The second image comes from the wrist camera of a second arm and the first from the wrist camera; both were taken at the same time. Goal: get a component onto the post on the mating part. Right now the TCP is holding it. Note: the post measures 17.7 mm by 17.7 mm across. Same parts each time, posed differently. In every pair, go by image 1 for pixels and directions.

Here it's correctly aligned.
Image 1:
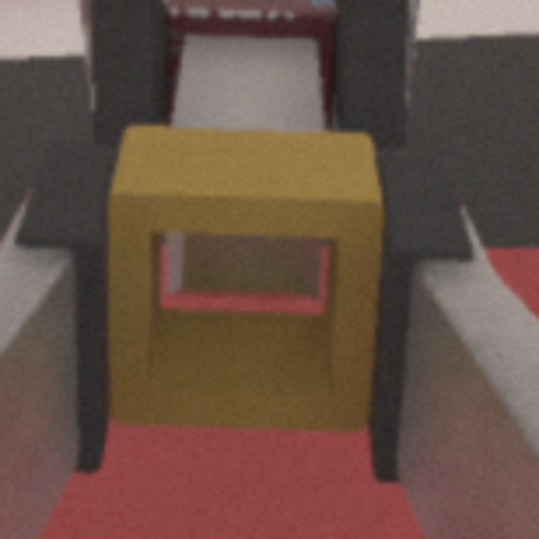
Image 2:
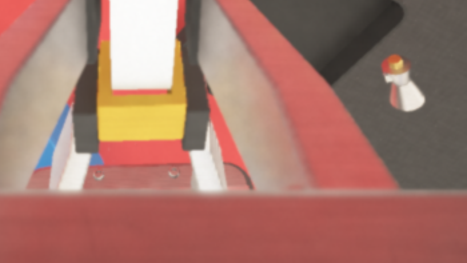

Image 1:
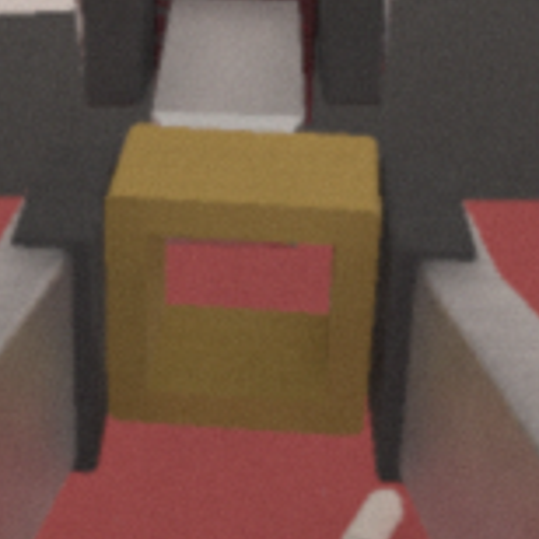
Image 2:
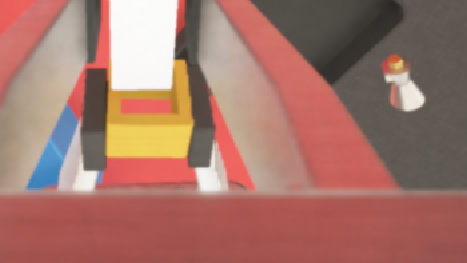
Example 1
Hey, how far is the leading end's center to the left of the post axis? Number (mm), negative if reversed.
-2.9
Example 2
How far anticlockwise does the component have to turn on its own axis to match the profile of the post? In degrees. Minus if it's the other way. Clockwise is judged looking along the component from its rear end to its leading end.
0
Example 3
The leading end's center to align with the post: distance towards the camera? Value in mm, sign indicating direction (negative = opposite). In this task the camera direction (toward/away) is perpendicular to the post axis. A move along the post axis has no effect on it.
+0.5

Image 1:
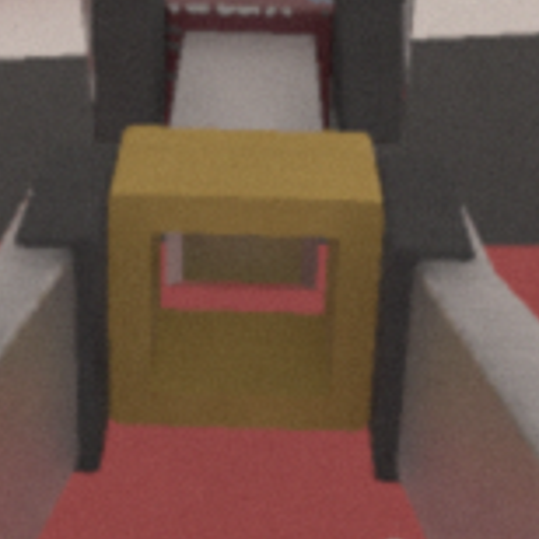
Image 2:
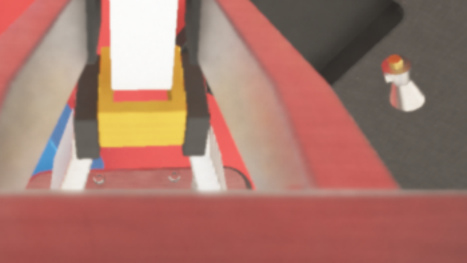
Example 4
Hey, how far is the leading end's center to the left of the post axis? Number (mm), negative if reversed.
-0.2
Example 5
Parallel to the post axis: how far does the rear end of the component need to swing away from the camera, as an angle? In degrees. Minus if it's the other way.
0
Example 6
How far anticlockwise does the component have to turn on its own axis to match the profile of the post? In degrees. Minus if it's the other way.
0
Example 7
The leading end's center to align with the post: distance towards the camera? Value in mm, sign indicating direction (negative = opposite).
-0.3
